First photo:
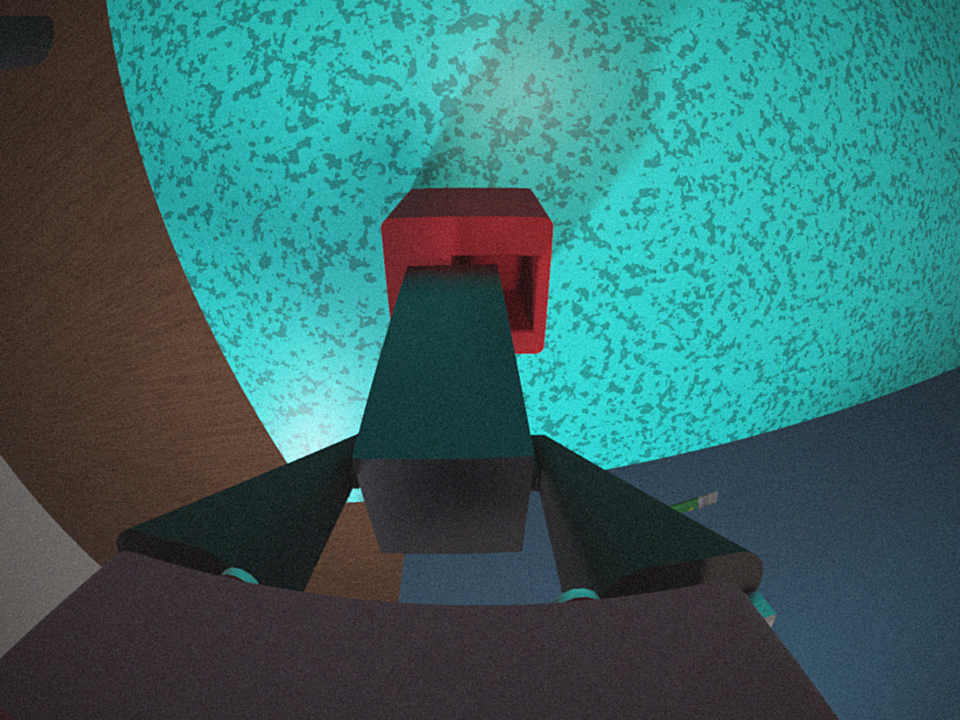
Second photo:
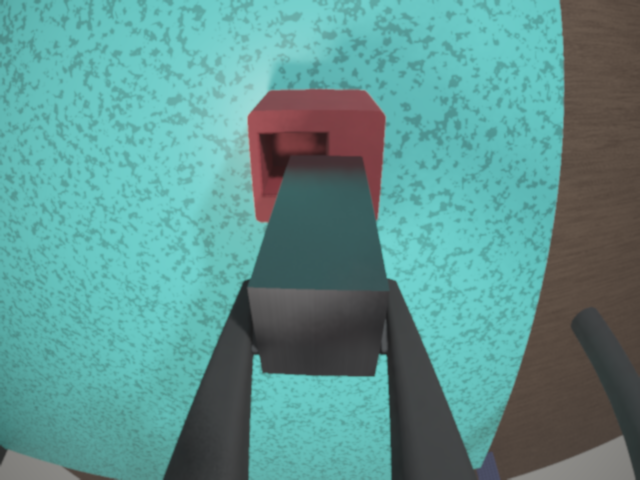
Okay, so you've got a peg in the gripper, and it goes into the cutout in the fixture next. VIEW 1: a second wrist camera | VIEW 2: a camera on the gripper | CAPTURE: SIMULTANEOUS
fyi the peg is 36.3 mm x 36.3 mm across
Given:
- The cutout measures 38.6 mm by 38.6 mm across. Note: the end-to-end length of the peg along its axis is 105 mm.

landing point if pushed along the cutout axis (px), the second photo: [325, 173]
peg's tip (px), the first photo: [453, 305]
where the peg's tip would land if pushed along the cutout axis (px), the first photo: [455, 285]
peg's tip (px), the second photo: [326, 188]
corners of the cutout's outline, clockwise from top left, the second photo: [258, 134], [327, 133], [327, 195], [262, 195]
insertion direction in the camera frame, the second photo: [0.00, -0.54, 0.84]
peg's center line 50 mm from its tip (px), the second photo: [323, 237]
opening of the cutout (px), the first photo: [495, 294]
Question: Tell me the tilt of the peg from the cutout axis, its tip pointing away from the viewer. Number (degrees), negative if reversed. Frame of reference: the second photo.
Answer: 0
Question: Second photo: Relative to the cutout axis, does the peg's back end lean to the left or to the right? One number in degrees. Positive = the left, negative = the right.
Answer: 2
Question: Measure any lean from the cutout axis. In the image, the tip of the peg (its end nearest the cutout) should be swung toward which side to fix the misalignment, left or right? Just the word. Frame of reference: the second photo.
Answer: left
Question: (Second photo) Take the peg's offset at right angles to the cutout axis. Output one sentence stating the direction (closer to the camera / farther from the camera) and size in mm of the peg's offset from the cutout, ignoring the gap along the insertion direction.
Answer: The peg is 3 mm farther from the camera.
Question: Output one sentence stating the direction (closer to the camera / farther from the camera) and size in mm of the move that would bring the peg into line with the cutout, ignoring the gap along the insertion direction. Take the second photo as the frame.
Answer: Move it 3 mm closer to the camera.
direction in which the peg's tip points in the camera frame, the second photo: [0.04, -0.53, 0.85]
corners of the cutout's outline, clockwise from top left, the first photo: [453, 256], [538, 256], [533, 330], [455, 330]
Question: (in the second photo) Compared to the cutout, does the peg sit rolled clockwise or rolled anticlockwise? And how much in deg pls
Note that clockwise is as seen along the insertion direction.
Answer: 0 degrees
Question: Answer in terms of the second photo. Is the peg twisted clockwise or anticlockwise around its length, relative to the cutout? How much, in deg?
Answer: 0 degrees
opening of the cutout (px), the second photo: [293, 165]
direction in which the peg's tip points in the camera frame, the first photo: [-0.04, -0.55, 0.83]
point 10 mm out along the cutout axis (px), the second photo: [292, 171]
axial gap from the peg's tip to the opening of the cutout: 21 mm
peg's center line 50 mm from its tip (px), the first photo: [450, 373]
